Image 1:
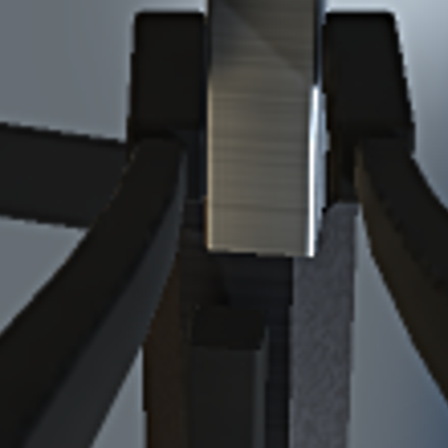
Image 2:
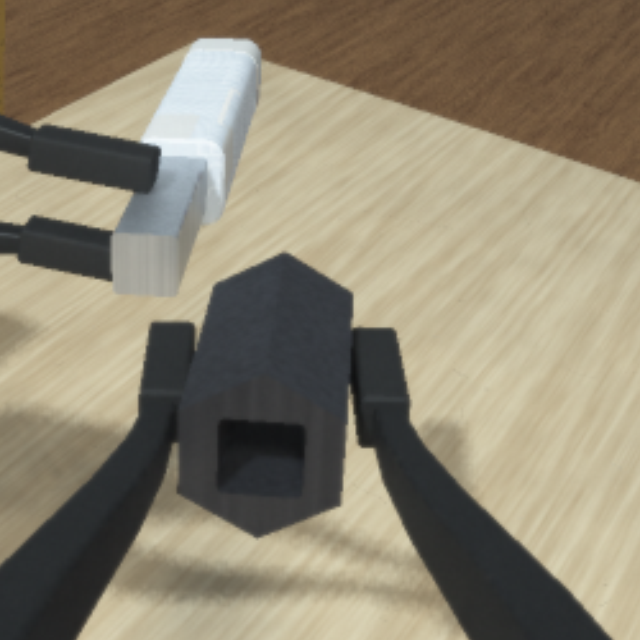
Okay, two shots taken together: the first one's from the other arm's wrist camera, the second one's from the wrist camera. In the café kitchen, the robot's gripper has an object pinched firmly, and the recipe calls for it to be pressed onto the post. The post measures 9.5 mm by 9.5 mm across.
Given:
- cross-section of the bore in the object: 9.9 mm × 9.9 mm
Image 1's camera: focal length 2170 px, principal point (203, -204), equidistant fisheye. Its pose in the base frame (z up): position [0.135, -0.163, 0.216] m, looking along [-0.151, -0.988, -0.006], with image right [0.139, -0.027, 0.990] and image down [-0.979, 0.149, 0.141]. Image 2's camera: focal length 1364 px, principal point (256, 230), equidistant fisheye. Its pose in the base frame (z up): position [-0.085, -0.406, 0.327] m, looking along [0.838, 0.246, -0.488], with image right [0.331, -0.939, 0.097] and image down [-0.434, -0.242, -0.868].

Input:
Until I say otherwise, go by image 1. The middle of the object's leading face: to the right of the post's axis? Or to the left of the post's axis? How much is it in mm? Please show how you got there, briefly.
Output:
Leading end at (247, 176), post at (265, 223)
Gap along the axis ≈ 8.2 mm
Pushed straight on, it lands at (248, 105)
Its miss has a component of 18.6 px to the left
Scale that way ≈ 10.78 px/mm
Offset = 18.6 / 10.78 = 1.7 mm
Answer: Left, 1.7 mm
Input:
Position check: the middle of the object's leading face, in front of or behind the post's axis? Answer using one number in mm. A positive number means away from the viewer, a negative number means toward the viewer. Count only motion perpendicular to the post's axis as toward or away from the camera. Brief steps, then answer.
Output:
Image 1: leading end at (247, 176), post at (265, 223)
Image 2: leading end at (282, 324), post at (144, 265)
Let g be the gap along the axis, d the offset away from image 1's camera, and s the offset to the right in image 1
s ≈ -1.7 mm
In image 1 it looks -4.6 mm out along the axis: 0.83 g - 0.55 d = -4.6
In image 2 it looks 20.5 mm across the axis (right is positive): 0.97 d - 0.25 s = 20.5
Solving: g = 8.2 mm, d = 20.7 mm
Answer: 20.7
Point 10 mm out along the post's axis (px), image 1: (264, 314)
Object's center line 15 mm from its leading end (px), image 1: (246, 299)
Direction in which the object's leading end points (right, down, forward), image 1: [0.00, -0.93, -0.38]
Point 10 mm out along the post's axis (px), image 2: (132, 293)
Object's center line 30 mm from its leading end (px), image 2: (265, 432)
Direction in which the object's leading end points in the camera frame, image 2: [0.08, -0.36, 0.93]
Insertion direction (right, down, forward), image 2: [0.08, -0.36, 0.93]
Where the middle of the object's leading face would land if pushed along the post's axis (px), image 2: (285, 300)
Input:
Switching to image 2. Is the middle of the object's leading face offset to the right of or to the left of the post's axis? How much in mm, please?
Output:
Right, 20.8 mm
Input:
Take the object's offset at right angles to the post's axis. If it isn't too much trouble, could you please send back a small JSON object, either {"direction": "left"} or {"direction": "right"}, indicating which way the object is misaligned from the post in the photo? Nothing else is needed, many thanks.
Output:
{"direction": "right"}
